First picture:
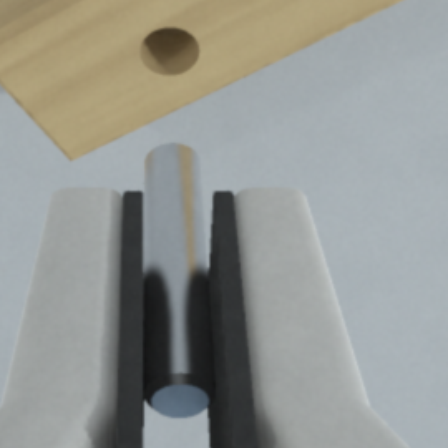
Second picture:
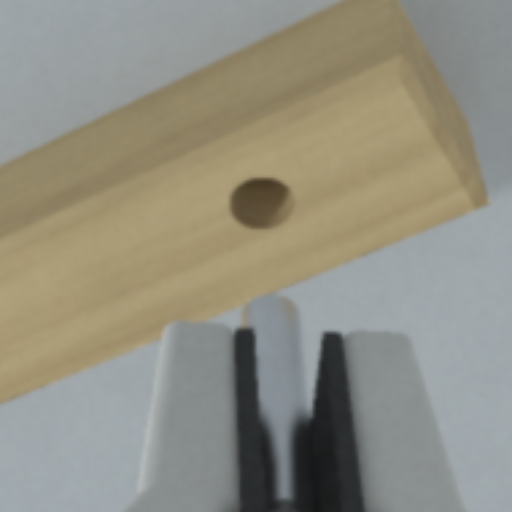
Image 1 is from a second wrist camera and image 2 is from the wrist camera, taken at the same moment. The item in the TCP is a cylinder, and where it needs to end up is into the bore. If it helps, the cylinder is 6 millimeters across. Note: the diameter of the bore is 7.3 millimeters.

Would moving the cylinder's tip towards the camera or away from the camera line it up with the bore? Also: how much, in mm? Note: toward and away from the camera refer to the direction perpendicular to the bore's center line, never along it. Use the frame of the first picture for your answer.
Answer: 0.2 mm towards
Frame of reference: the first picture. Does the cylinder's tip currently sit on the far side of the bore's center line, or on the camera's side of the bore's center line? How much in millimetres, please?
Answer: 0.2 mm to the far side
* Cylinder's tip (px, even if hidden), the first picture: [172, 160]
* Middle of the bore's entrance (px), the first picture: [169, 51]
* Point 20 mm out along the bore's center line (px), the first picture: [173, 163]
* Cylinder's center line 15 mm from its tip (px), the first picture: [175, 268]
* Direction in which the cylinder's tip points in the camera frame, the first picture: [0.00, -0.61, 0.80]
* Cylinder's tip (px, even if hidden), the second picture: [270, 312]
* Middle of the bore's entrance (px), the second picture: [261, 203]
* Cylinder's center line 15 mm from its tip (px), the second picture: [277, 414]
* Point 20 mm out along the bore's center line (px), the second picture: [269, 319]
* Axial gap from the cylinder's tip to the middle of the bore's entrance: 19.3 mm
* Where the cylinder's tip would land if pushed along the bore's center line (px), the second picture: [262, 202]
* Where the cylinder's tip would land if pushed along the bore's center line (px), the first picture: [169, 53]
